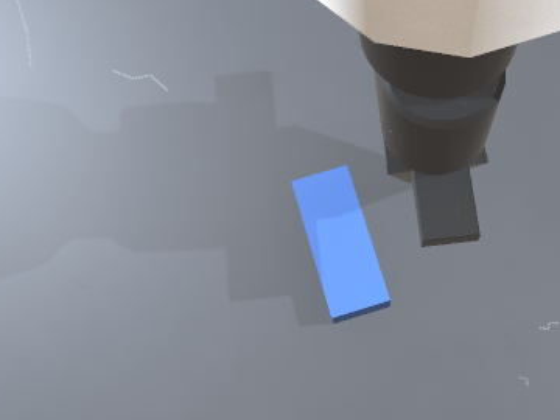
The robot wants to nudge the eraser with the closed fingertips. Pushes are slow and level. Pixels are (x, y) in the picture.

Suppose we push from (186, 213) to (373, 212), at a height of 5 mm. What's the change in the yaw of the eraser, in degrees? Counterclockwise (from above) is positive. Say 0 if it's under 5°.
-56
